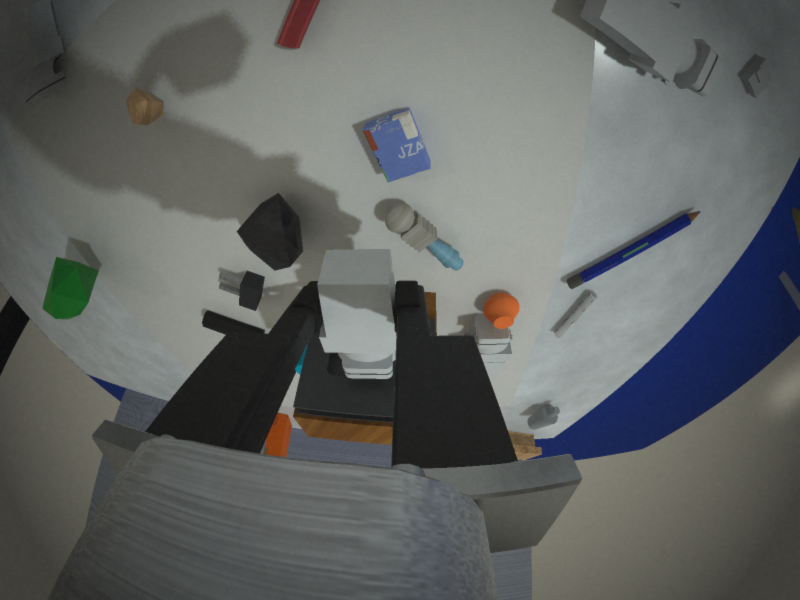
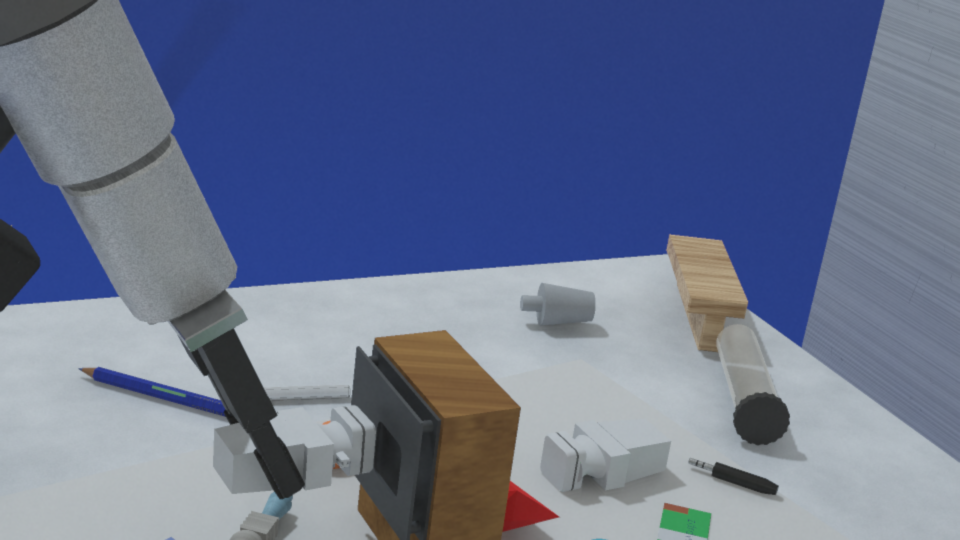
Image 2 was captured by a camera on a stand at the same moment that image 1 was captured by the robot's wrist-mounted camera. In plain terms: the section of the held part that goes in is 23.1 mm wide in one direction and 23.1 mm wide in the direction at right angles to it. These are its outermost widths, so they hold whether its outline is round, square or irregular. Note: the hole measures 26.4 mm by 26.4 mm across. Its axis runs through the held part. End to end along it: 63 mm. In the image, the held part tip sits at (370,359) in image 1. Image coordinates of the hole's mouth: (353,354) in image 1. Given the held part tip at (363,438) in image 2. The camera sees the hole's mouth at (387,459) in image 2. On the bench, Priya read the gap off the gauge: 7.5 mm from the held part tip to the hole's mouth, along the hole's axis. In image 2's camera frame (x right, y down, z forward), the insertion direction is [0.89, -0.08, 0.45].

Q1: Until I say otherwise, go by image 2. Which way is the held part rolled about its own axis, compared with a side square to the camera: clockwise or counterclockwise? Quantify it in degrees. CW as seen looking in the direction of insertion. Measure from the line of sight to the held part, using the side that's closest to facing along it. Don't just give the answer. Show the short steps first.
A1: Across its tip, its midline runs from (362,460) to (365,415)
Square to the camera, that would run from (367,463) to (359,412)
So it's rolled about 31° clockwise
Final answer: clockwise, 31°
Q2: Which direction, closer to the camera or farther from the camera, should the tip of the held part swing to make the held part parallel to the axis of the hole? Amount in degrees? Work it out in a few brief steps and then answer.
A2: If it were straight, the held part would be seen about 69° from end-on
It's seen about 67° from end-on
Its tail end leans 69 - 67 = 2° closer to the camera, so its tip points farther from the camera
Final answer: closer, 2°
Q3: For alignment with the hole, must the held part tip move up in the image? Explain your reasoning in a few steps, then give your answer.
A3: Tip at (363,438), hole at (387,459)
Gap along the axis ≈ 7.5 mm
Pushed straight in, it lands at (379,435)
Its miss has a component of 24.4 px up in the image
Scale that way ≈ 2.33 px/mm
Offset = 24.4 / 2.33 = 10.5 mm
Final answer: no
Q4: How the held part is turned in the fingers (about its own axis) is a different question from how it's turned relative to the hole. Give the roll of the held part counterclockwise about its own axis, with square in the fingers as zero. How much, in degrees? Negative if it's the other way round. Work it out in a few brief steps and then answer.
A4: Across its tip, its midline runs from (362,460) to (365,415)
Square in the fingers, that would run from (362,460) to (365,415)
So it's rolled about 0°
Final answer: 0
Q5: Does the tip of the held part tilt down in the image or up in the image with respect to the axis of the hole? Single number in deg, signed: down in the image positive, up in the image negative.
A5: -1
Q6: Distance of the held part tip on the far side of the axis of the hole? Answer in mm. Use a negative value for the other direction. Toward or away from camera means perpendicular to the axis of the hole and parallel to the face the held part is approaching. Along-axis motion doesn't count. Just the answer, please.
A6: +4.7
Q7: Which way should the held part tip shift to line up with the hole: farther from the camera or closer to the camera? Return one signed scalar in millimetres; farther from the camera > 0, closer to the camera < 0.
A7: -4.7
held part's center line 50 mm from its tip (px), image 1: (358,291)
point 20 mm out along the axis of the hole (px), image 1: (350,333)
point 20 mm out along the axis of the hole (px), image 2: (343,466)
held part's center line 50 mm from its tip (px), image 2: (253,456)
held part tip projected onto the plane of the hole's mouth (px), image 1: (370,366)
